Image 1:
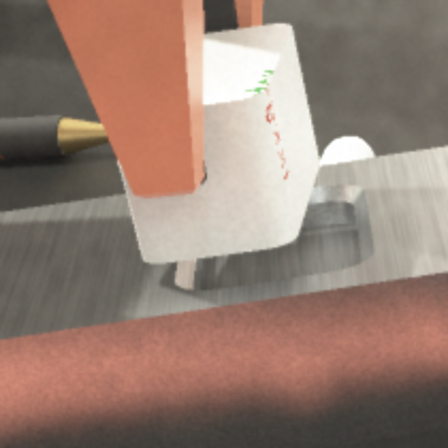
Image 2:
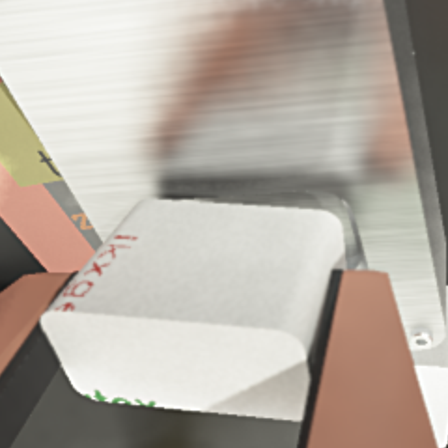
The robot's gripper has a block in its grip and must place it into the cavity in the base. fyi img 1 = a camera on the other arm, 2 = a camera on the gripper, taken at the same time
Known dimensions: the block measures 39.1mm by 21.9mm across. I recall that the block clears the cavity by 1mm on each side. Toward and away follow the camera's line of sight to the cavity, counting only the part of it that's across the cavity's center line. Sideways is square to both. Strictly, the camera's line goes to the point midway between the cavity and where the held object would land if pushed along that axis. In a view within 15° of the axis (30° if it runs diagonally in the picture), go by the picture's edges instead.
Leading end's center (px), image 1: (235, 208)
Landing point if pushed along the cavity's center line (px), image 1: (240, 236)
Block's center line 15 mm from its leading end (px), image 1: (212, 108)
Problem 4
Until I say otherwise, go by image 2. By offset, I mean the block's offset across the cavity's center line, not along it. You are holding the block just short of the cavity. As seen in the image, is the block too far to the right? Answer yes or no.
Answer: No
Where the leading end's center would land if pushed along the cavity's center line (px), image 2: (251, 229)
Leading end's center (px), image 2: (243, 248)
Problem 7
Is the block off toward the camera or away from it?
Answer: toward
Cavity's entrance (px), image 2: (251, 247)
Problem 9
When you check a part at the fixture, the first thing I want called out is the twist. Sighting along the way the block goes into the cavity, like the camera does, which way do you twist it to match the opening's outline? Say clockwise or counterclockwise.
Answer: counterclockwise
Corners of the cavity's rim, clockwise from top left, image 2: (132, 211), (338, 196), (362, 280), (176, 291)
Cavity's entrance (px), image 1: (275, 233)
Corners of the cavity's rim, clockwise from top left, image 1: (198, 208), (351, 185), (361, 262), (188, 289)
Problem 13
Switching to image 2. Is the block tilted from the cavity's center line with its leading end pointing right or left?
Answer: Right
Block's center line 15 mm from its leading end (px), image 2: (202, 327)
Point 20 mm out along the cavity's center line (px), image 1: (250, 98)
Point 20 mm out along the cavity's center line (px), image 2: (206, 353)
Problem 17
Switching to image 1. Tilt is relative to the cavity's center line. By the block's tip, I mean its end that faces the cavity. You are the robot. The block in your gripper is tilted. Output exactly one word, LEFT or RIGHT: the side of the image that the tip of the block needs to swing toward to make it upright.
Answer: LEFT
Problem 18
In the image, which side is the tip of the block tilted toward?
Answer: Right
